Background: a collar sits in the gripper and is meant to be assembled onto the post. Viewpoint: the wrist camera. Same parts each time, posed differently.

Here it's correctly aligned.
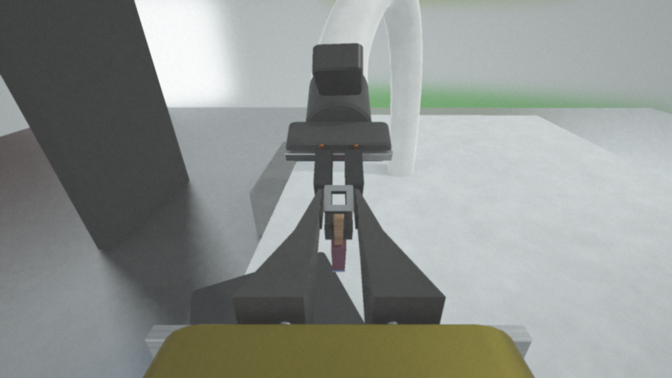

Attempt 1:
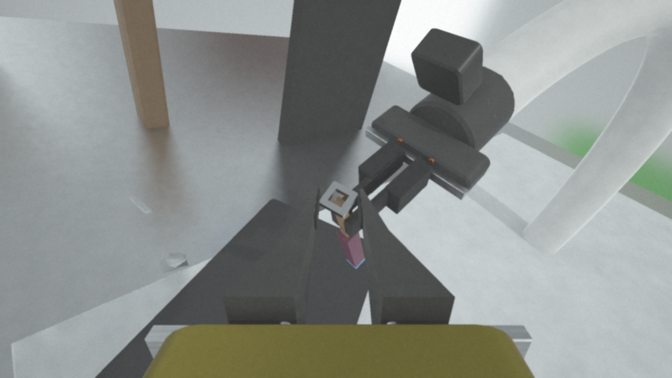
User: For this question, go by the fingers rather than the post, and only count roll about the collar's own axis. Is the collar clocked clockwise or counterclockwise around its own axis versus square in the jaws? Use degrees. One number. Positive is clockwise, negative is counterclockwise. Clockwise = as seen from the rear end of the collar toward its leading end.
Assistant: 32

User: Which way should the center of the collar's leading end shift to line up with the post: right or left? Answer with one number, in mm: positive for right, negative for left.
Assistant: 0

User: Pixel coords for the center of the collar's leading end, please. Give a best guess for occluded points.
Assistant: (338, 200)

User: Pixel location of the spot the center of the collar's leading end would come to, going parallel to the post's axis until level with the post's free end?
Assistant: (339, 204)

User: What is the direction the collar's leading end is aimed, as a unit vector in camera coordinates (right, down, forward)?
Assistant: [0.00, 0.51, 0.86]

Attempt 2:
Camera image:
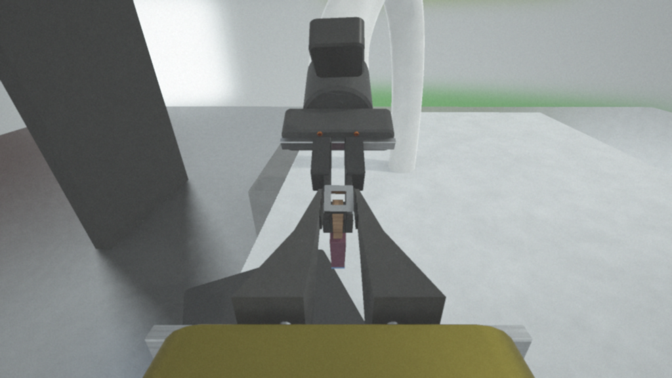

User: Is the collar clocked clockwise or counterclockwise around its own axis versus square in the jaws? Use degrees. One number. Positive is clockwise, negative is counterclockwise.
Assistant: 0

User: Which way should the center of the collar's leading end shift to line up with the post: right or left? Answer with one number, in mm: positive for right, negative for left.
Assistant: -1

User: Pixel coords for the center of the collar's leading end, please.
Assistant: (338, 200)

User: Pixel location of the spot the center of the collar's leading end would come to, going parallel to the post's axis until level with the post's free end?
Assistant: (338, 201)

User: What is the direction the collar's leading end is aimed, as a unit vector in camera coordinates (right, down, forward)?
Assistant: [-0.04, 0.50, 0.87]

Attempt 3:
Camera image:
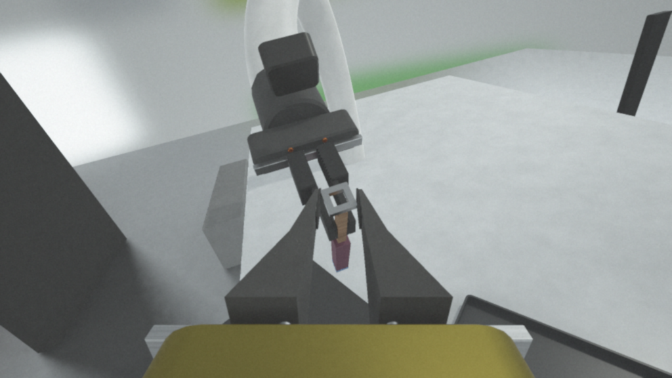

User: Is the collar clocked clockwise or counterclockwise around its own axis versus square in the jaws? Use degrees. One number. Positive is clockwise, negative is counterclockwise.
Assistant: -21

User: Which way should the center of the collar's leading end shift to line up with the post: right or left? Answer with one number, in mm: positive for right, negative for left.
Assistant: 2

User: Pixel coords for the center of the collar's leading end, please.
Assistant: (338, 200)

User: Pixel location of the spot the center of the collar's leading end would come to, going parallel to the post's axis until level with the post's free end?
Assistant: (338, 207)

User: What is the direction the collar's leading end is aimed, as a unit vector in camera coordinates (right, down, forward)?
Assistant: [0.00, 0.51, 0.86]

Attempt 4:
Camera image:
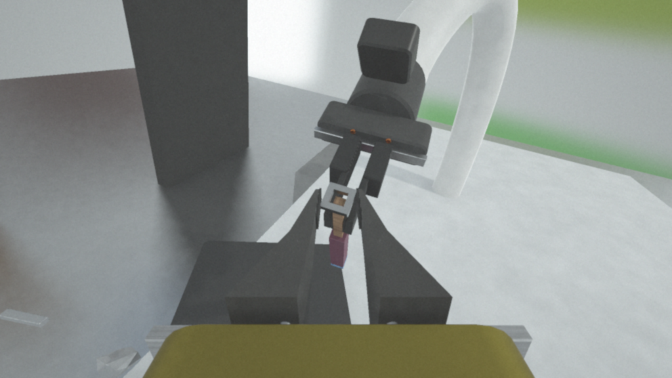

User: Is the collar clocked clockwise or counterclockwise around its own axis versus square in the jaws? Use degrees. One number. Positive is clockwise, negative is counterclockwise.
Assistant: 19

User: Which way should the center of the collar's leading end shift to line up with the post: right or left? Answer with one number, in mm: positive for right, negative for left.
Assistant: 0

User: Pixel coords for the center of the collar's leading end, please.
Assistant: (338, 200)

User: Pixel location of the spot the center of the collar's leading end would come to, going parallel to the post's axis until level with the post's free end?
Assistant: (338, 201)

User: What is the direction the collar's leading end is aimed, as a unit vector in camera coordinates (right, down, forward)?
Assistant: [0.00, 0.51, 0.86]

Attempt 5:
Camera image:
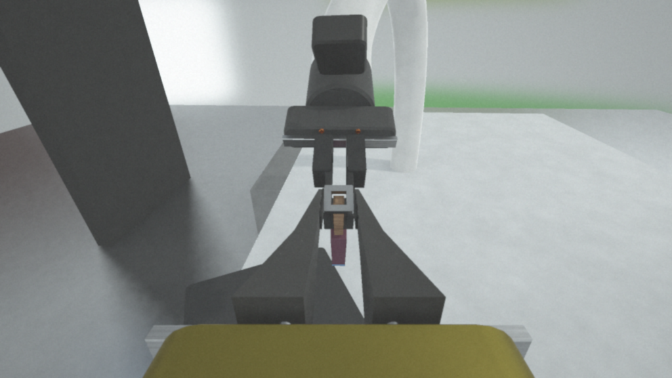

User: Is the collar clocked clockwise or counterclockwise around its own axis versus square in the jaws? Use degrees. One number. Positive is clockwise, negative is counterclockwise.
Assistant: 0

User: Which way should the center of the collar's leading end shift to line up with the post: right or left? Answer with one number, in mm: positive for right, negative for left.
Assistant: 0

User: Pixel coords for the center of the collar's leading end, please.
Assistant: (338, 200)

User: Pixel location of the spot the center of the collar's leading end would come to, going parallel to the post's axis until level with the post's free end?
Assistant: (338, 201)

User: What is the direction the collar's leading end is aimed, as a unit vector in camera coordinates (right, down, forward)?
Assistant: [0.00, 0.51, 0.86]

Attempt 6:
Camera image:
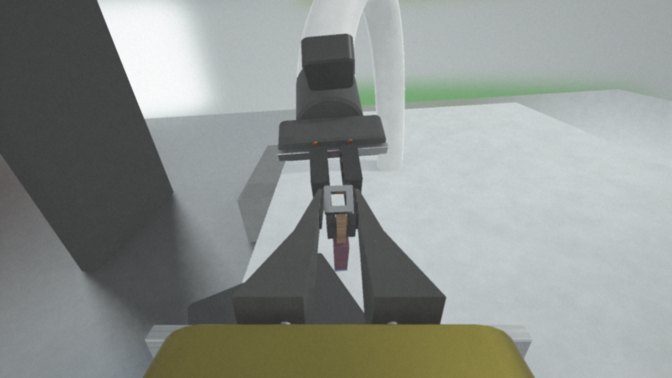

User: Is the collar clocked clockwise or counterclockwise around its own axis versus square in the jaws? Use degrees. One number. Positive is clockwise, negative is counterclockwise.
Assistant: -1

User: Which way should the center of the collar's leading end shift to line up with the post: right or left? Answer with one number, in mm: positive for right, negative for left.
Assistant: 2

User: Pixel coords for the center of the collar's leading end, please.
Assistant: (338, 201)

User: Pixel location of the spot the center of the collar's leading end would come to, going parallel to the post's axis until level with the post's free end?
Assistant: (338, 209)

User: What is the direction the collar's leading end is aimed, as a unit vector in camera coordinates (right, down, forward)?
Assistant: [0.05, 0.47, 0.88]

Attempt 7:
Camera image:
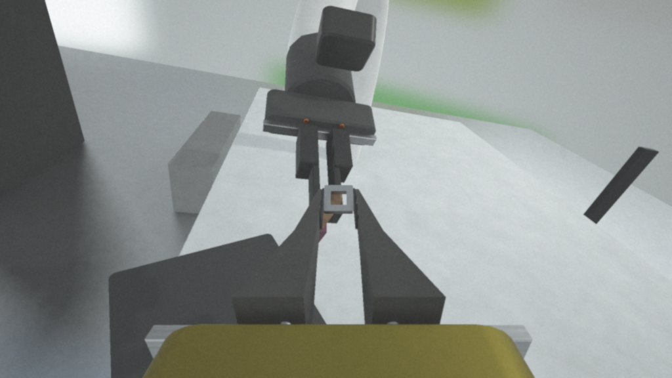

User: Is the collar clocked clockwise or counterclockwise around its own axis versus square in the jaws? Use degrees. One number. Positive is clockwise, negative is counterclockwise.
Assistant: 0

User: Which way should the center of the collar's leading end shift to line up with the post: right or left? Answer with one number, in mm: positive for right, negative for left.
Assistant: 0

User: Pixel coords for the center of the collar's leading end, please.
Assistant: (338, 200)

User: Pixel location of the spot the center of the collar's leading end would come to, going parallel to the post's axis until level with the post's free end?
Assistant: (337, 202)

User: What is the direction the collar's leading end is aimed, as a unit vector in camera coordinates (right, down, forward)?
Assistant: [0.00, 0.51, 0.86]
